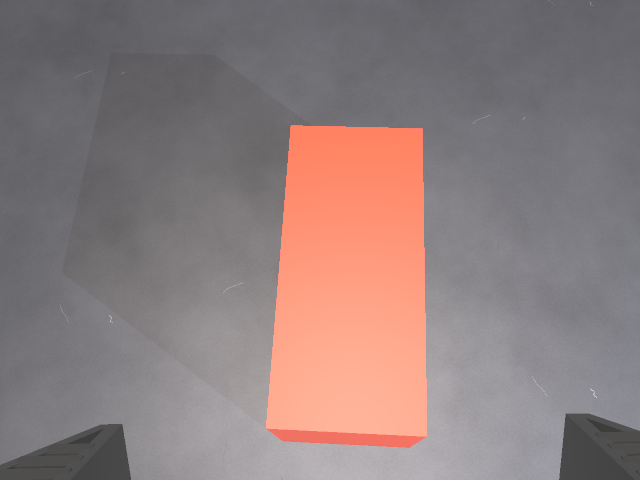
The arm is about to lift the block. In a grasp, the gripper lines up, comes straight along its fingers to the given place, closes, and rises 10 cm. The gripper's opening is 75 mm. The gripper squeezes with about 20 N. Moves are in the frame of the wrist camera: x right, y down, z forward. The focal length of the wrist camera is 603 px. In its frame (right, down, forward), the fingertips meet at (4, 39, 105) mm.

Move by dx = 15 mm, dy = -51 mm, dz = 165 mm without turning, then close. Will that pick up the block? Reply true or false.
true

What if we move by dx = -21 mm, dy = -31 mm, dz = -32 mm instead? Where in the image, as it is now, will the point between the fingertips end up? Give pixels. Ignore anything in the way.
(181, 302)

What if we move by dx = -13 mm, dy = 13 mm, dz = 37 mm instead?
(282, 459)
